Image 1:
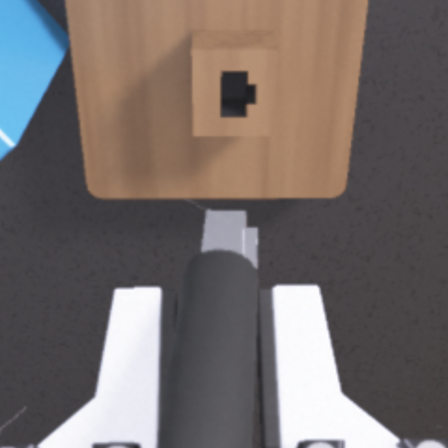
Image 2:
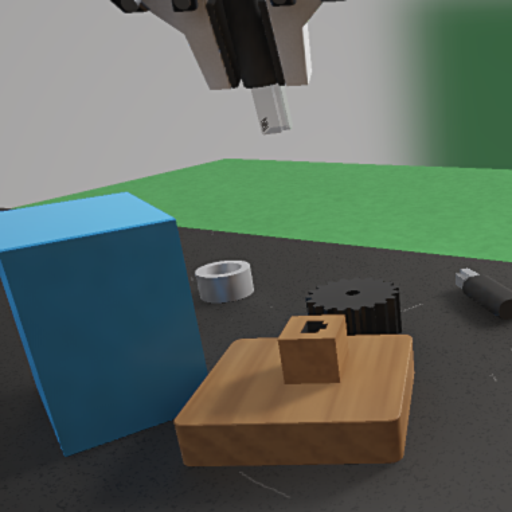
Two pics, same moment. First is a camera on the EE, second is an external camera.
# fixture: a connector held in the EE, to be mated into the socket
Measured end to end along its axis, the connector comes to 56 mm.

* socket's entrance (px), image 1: (234,94)
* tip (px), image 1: (226,237)
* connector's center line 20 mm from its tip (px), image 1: (219,311)
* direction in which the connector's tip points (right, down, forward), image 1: [0.06, -0.69, 0.72]
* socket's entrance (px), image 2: (312,326)
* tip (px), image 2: (275,130)
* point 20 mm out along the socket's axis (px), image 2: (306,277)
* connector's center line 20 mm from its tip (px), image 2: (261,67)
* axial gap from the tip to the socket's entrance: 72.9 mm
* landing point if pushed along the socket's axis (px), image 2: (303,327)
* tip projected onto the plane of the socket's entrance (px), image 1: (220,97)
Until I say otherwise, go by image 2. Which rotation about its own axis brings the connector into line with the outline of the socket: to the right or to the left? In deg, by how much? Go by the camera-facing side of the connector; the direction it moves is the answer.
0.7° left
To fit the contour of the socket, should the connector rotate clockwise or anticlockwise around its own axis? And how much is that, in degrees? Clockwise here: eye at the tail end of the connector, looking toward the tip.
0.7° clockwise
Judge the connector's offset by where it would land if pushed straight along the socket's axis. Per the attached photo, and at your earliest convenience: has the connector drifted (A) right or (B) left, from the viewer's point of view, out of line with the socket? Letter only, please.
B
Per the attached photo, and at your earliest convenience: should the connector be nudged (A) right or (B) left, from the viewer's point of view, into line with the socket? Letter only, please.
A
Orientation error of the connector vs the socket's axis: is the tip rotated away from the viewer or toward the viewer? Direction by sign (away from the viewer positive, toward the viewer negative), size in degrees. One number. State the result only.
4.5
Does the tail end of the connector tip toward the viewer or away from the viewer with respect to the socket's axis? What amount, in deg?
4.5° toward
